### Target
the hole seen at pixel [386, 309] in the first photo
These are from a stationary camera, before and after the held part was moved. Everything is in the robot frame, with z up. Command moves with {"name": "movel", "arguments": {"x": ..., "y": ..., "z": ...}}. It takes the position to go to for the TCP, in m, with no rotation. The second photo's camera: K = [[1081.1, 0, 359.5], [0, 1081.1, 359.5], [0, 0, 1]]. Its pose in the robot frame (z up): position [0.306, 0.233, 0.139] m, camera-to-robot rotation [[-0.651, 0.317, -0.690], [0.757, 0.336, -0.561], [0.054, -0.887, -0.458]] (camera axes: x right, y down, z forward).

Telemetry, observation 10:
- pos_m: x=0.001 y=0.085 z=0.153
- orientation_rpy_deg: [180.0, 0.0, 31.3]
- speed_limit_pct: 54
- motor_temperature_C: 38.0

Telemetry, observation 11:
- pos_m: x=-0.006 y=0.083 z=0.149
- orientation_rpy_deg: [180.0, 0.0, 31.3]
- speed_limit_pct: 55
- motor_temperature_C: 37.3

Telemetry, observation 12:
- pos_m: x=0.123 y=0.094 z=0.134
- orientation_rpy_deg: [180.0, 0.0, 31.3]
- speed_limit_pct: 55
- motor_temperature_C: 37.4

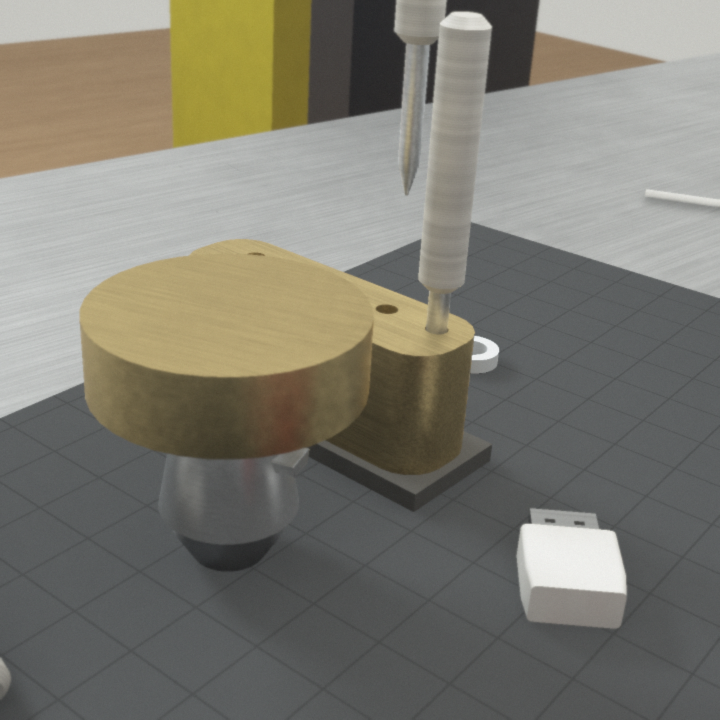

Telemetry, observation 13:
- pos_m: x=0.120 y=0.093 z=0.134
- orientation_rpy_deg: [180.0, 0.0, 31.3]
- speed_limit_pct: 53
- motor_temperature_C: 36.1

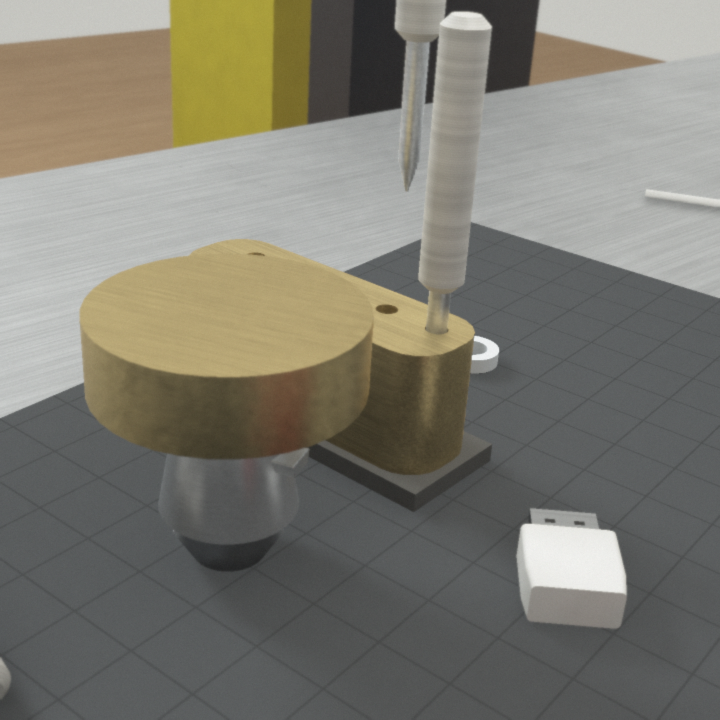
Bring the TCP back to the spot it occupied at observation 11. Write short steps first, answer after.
Now at x=0.120 y=0.093 z=0.134
Move by x=-0.126 y=-0.010 z=0.015
x: 0.120 - 0.126 = -0.006
y: 0.093 - 0.010 = 0.083
z: 0.134 + 0.015 = 0.149
Final answer: {"name": "movel", "arguments": {"x": -0.006, "y": 0.083, "z": 0.149}}
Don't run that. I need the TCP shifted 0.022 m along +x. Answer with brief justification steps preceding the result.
Now at x=0.120 y=0.093 z=0.134
Move by x=0.022 y=0.000 z=0.000
x: 0.120 + 0.022 = 0.142
y: 0.093 + 0.000 = 0.093
z: 0.134 + 0.000 = 0.134
Final answer: {"name": "movel", "arguments": {"x": 0.142, "y": 0.093, "z": 0.134}}
